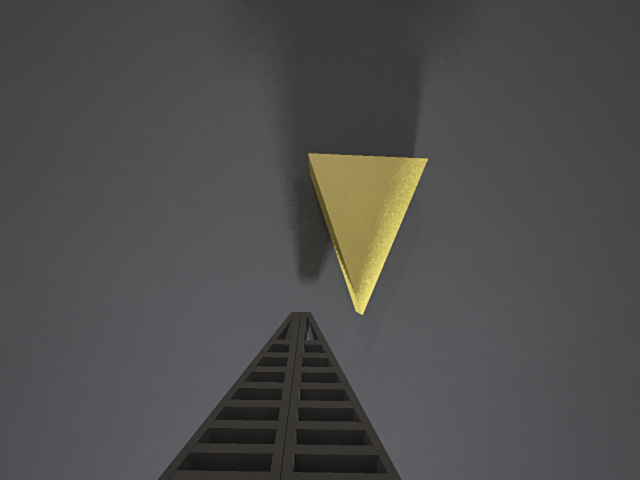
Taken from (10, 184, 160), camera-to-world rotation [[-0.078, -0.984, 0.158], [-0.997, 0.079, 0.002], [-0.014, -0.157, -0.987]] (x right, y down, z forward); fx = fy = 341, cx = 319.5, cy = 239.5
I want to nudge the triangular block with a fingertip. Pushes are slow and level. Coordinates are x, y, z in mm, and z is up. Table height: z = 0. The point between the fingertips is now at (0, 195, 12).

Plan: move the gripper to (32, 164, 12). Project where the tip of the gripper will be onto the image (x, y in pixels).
(365, 241)

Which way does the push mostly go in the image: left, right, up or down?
up

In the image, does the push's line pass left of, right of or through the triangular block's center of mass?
Right of it

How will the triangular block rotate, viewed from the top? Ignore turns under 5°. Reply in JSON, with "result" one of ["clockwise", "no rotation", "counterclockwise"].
{"result": "counterclockwise"}
